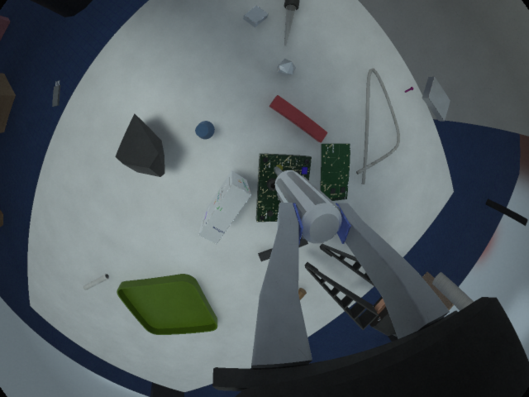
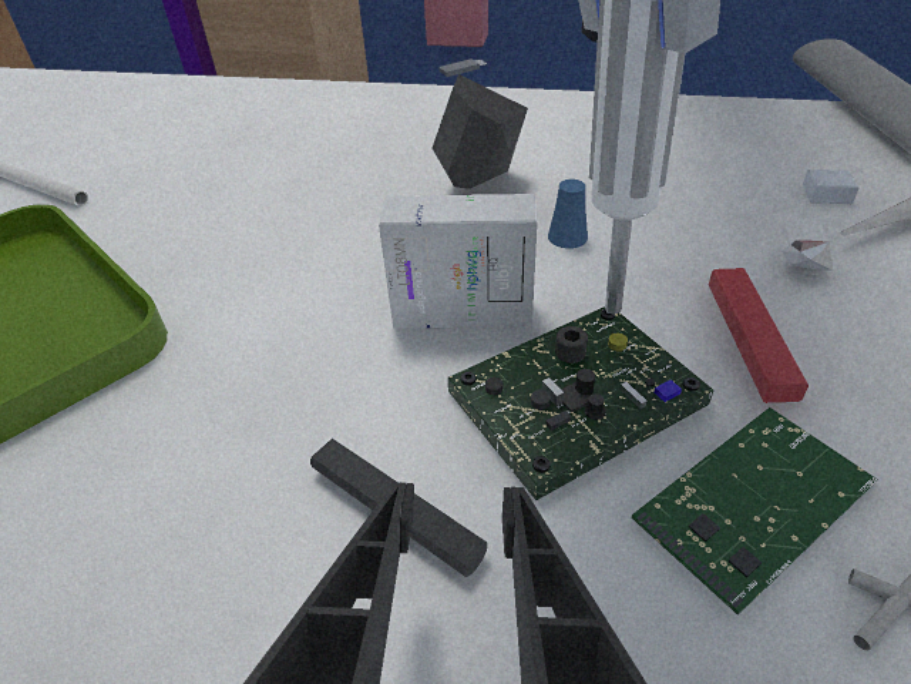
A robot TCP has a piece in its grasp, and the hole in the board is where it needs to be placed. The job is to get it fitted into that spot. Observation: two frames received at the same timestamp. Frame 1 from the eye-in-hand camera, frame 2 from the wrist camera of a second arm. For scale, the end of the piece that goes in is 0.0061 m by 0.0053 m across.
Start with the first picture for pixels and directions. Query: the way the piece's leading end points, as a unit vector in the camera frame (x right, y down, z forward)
[-0.14, -0.37, 0.92]
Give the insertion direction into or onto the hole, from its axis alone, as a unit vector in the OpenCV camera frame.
[-0.16, -0.34, 0.93]
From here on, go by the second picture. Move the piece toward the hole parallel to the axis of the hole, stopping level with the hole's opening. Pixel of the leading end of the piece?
(611, 318)
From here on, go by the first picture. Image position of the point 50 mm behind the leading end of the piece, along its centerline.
(290, 185)
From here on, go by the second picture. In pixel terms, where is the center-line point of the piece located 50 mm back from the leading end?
(626, 188)
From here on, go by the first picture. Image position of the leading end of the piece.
(276, 169)
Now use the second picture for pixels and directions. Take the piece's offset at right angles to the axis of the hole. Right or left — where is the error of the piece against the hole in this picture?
Right
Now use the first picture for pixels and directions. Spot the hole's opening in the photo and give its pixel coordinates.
(273, 185)
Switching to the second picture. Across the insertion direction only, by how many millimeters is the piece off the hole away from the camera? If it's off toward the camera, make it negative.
+12 mm
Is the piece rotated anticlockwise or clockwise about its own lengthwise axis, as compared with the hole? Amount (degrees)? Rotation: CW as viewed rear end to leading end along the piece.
Hard to tell from this view: probably between 9 degrees clockwise and 20 degrees anticlockwise. I'd look again from closer, or from another side.
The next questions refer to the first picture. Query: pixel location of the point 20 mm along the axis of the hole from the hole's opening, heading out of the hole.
(278, 191)
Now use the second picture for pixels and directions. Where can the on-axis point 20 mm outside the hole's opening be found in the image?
(576, 292)
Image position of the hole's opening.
(572, 335)
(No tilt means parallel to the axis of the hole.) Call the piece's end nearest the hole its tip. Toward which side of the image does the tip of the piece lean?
Right
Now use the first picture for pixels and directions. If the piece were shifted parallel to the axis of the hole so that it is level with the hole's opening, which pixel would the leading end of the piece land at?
(275, 168)
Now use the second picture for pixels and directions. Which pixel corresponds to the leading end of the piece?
(613, 309)
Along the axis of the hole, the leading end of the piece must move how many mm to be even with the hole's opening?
4 mm
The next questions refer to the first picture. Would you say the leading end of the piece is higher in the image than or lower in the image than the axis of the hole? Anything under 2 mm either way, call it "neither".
Higher
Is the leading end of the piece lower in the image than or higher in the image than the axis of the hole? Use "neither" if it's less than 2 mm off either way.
Higher
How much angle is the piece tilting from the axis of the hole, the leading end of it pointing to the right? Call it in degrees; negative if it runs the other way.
1
